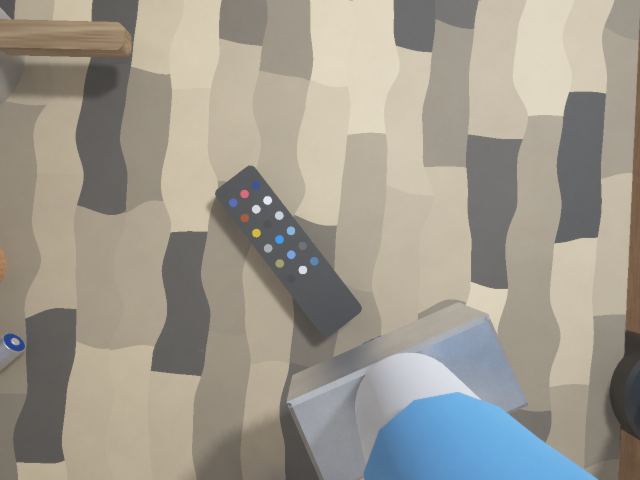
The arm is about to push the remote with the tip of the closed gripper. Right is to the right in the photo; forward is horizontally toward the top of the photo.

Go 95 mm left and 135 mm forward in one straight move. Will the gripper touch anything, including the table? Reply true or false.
true
